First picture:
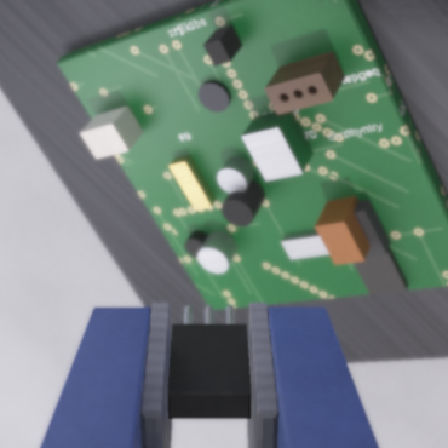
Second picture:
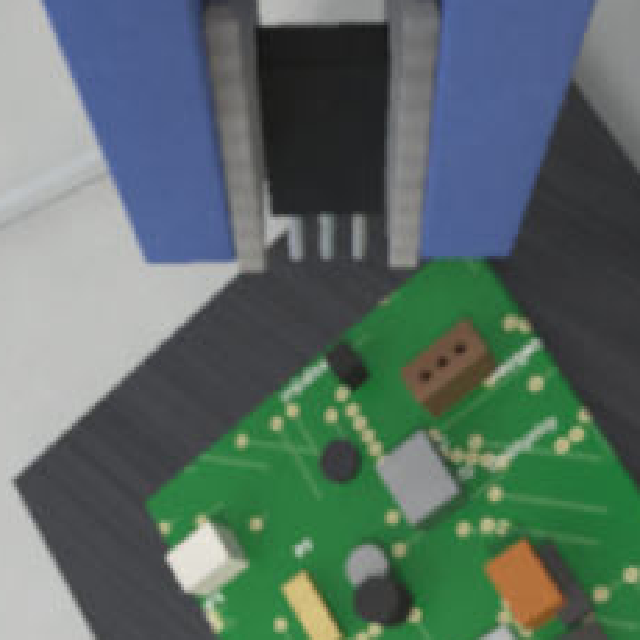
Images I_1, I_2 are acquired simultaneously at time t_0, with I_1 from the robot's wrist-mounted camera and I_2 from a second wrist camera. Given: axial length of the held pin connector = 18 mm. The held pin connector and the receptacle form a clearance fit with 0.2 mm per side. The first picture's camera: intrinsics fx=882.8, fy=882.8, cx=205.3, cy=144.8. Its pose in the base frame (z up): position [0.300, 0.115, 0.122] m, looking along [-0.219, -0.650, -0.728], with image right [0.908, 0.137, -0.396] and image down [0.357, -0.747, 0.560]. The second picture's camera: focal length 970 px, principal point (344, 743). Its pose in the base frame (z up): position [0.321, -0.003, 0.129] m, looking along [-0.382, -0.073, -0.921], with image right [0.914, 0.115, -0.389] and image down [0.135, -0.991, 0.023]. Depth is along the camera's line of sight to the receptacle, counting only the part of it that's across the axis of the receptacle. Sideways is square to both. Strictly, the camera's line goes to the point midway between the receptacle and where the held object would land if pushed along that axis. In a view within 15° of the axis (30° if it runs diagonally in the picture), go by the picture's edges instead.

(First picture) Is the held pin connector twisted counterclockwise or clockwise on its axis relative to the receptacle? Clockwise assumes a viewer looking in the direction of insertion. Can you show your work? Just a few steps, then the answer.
Across its tip, its midline runs from (184, 308) to (233, 308)
Matched to the receptacle, that would run from (187, 318) to (231, 299)
So it's rolled about 27° clockwise
Answer: Clockwise

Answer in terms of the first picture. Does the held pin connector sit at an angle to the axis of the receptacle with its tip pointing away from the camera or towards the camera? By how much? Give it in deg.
Away, 23 deg

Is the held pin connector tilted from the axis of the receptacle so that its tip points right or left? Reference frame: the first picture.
Left

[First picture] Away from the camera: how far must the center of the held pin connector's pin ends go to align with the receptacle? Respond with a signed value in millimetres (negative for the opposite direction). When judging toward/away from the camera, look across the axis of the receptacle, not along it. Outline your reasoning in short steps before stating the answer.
The first picture: tip at (209, 308), receptacle at (298, 94)
The second picture: tip at (327, 254), receptacle at (442, 361)
Let g be the gap along the axis, d the offset away from the first picture's camera, and s the offset to the right in the first picture
s ≈ 4.4 mm
In the first picture it looks 27.9 mm out along the axis: 0.61 g + 0.8 d - 0.02 s = 27.9
In the second picture it looks 12.6 mm out along the axis: 0.44 g - 0.47 d - 0.76 s = 12.6
Solving: g = 40.6 mm, d = 4.1 mm
Answer: -4.1
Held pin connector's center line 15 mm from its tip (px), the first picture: (209, 386)
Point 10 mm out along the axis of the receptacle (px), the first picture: (276, 130)
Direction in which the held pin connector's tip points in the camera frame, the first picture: [0.00, -0.38, 0.92]
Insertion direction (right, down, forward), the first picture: [0.40, -0.56, 0.73]
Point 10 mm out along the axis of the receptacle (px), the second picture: (416, 331)
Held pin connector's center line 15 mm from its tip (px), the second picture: (323, 89)
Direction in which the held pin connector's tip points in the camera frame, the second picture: [0.00, 0.25, 0.97]
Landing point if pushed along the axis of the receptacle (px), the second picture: (464, 403)
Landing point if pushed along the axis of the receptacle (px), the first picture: (312, 127)

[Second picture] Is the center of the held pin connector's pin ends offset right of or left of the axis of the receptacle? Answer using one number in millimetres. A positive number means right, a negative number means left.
2.8

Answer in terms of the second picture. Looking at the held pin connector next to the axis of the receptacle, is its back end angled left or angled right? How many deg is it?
Right, 22 deg
